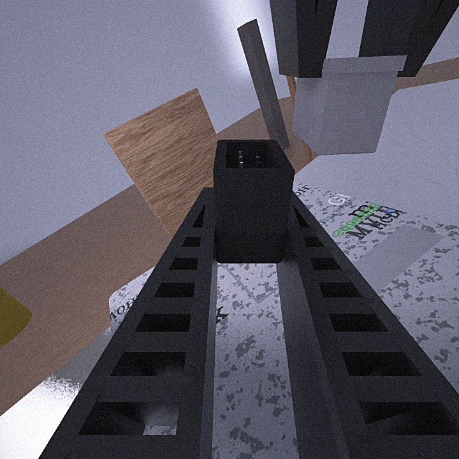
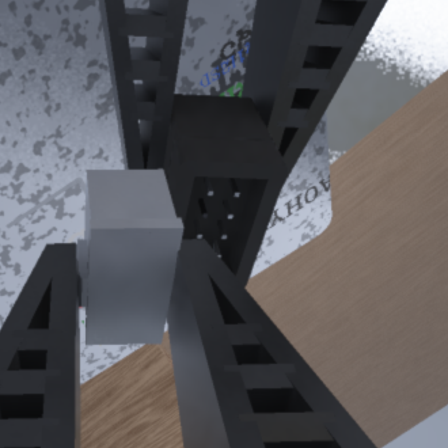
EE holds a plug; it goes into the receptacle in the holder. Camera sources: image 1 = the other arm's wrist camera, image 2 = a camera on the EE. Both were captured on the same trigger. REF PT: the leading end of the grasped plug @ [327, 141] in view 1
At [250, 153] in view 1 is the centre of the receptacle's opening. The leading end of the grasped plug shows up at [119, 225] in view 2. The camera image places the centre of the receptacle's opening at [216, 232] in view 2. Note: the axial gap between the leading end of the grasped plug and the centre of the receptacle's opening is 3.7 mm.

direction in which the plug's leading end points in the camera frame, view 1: [0.04, 0.84, 0.55]
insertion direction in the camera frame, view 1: [0.00, 0.83, 0.55]
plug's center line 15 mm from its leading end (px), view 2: [129, 292]
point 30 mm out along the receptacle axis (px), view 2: [258, 375]
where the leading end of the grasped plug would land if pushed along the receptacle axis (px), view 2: [118, 212]
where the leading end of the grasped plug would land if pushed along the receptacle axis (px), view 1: [324, 157]

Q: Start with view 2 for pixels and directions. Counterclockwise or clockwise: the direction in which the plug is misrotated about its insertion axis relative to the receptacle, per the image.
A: counterclockwise

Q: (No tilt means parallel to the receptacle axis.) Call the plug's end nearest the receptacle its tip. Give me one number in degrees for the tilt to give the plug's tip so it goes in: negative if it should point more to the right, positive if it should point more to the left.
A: -2°

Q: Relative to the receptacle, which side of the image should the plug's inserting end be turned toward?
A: Right

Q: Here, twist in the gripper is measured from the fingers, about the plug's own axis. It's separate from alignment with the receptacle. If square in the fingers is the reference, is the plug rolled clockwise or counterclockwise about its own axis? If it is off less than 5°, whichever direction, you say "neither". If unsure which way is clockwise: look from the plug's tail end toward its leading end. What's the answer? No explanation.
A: neither

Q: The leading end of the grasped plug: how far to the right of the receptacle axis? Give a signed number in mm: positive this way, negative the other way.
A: -14.7

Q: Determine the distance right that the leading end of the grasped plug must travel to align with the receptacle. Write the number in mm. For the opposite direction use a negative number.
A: 14.7

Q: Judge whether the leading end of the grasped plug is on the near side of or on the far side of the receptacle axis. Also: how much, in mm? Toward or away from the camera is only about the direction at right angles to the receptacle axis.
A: near side, 8.3 mm

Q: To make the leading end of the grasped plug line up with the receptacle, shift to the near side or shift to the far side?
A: far side

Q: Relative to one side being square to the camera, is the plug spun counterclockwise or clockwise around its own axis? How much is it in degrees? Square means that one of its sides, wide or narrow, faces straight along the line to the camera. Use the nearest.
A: clockwise, 11°
